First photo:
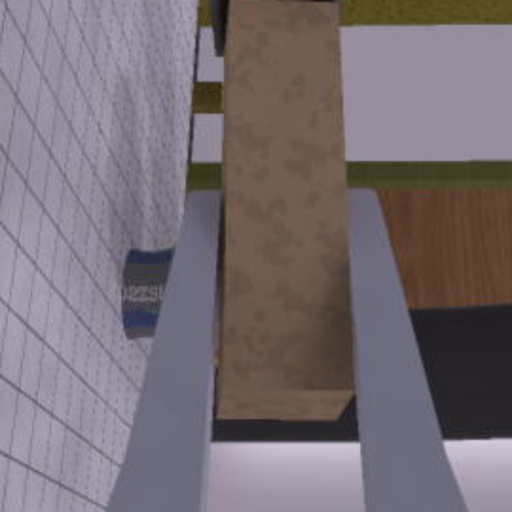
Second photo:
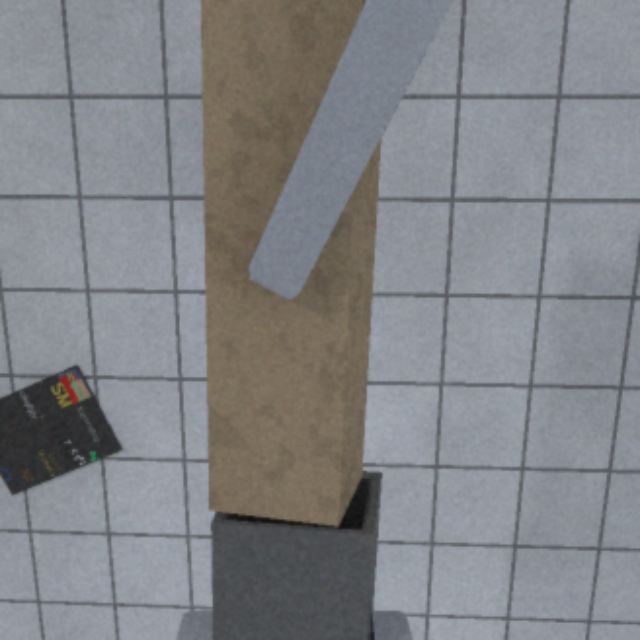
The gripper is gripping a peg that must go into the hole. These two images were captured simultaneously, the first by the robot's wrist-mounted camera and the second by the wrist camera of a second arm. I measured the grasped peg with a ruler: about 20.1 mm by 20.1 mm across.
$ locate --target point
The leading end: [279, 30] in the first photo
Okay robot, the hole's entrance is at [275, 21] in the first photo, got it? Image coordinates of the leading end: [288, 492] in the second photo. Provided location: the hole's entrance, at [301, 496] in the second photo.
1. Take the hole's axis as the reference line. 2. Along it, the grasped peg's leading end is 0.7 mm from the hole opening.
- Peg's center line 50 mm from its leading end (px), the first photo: [281, 278]
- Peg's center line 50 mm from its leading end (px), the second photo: [296, 158]
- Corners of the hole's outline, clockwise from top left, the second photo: [248, 467], [370, 475], [361, 528], [225, 518]
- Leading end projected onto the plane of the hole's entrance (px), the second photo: [288, 496]
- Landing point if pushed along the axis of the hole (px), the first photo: [279, 27]

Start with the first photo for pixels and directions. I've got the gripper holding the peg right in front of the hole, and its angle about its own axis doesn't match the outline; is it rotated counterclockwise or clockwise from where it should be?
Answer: It's rotated 6° clockwise from where it should be.

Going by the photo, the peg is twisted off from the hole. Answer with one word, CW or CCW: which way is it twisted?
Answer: CW

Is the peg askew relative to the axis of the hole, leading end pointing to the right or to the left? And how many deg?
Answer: 0°

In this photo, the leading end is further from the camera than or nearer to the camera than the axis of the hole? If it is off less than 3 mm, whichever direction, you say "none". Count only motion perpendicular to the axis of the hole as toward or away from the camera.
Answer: none

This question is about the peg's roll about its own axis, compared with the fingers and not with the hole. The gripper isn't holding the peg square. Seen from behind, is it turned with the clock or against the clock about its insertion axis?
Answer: It's turned with the clock.

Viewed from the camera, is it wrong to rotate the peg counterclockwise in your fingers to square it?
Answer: No
